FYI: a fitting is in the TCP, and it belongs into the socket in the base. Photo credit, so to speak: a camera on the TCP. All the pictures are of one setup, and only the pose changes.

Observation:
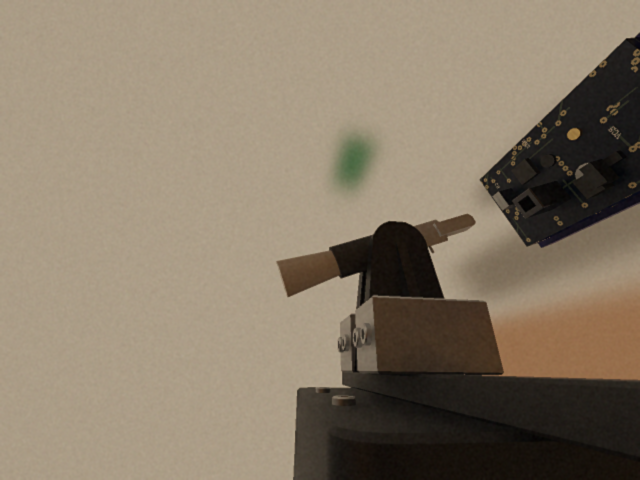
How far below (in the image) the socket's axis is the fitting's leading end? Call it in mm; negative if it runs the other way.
0
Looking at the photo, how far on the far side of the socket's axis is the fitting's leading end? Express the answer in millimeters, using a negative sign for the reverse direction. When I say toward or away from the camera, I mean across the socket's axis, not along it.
0
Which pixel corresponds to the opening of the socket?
(526, 203)
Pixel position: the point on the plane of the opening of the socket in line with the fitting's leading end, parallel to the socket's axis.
(526, 203)

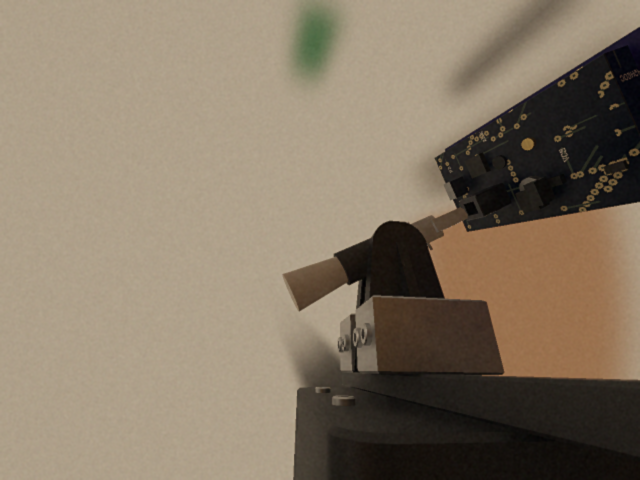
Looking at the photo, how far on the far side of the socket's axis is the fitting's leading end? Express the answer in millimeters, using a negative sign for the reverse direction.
-3
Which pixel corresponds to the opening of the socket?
(470, 208)
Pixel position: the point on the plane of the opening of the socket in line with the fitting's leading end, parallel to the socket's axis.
(476, 207)

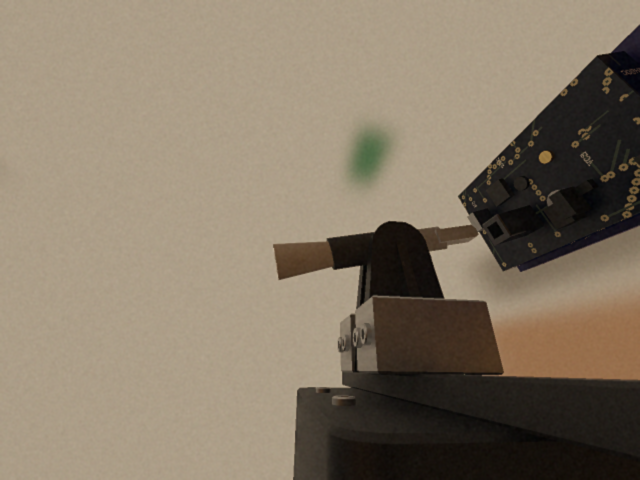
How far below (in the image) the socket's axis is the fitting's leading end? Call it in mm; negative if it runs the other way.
-1
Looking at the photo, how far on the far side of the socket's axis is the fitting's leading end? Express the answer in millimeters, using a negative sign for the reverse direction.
1
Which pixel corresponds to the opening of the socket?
(495, 230)
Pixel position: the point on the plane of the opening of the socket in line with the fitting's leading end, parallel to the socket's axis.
(491, 227)

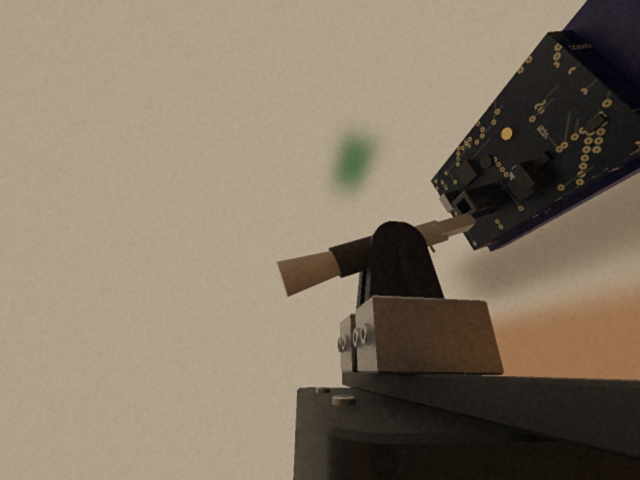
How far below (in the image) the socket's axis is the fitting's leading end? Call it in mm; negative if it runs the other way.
6
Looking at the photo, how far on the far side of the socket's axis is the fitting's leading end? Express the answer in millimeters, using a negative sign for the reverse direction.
-2
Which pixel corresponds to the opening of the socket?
(463, 206)
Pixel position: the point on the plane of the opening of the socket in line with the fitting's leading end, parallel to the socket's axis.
(472, 220)

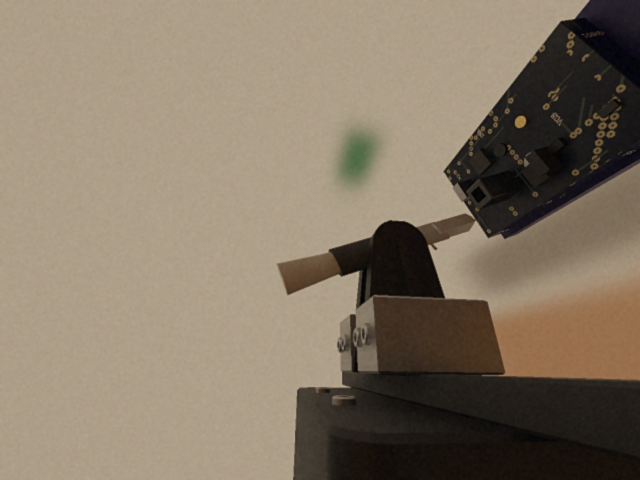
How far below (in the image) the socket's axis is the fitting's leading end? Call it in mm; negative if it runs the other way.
9
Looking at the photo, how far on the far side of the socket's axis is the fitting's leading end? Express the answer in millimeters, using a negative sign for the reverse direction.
-3
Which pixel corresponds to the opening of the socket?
(478, 194)
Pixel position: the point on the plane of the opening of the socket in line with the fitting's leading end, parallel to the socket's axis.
(491, 214)

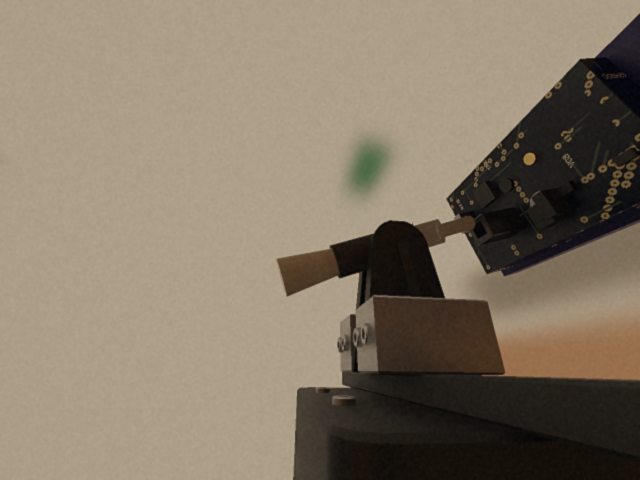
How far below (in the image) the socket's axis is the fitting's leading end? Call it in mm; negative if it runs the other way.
-4
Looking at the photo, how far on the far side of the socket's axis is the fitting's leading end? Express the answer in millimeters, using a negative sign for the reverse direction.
1
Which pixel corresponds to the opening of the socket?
(479, 230)
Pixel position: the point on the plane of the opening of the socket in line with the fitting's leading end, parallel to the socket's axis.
(474, 221)

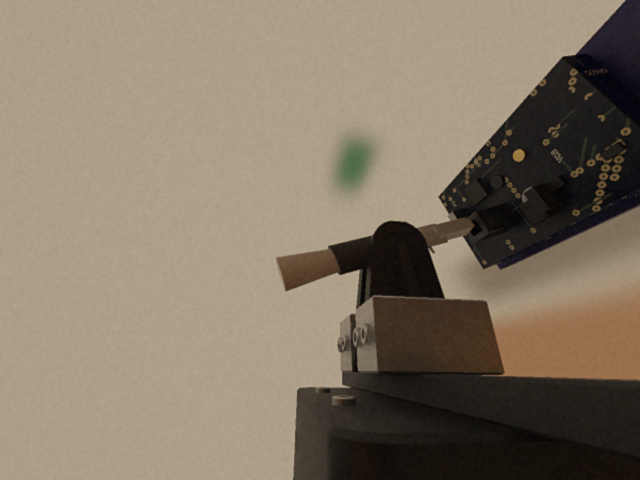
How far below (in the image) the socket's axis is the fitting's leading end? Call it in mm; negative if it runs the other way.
-1
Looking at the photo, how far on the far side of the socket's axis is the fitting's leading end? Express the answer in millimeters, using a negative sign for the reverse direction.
0
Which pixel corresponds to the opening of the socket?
(474, 227)
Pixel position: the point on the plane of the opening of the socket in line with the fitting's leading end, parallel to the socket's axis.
(471, 224)

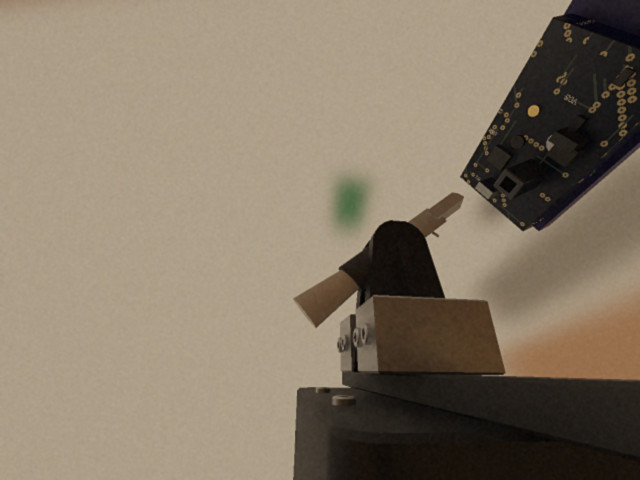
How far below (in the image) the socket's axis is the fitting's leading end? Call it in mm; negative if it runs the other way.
-3
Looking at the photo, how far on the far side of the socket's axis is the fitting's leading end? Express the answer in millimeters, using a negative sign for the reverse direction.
2
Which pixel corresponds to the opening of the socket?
(507, 184)
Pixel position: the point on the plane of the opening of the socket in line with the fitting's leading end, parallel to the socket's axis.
(499, 180)
